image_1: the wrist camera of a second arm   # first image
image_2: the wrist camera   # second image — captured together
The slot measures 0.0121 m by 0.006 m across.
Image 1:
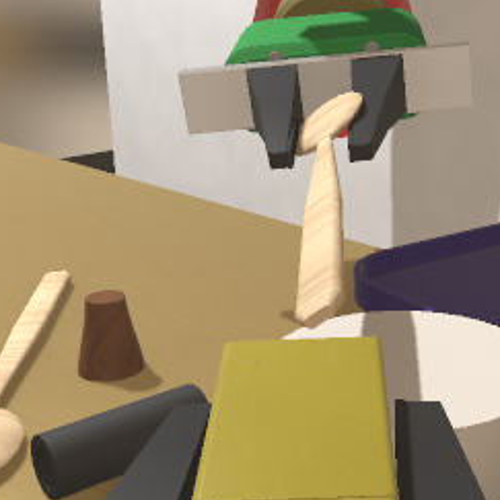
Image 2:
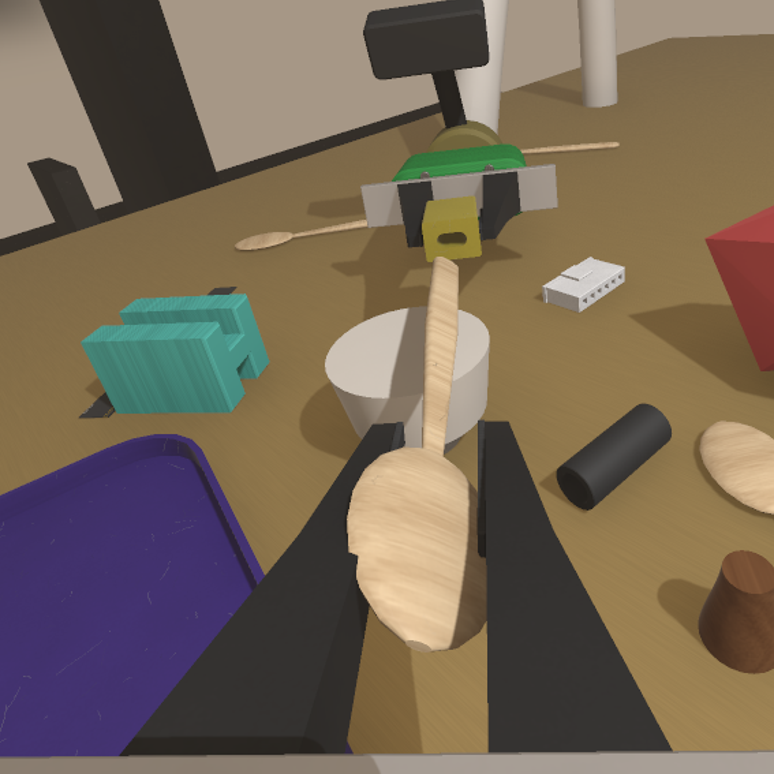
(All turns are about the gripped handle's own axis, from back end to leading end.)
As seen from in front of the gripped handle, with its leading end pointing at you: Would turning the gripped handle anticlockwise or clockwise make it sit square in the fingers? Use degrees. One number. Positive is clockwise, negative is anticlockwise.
31
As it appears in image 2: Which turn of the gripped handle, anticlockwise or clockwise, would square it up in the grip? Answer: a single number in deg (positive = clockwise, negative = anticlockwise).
-31
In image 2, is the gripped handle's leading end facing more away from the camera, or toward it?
Away
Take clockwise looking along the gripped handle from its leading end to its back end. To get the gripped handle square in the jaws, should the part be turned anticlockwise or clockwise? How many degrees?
Clockwise, 31°
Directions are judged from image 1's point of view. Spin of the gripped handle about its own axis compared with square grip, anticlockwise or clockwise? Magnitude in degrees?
Anticlockwise, 31°
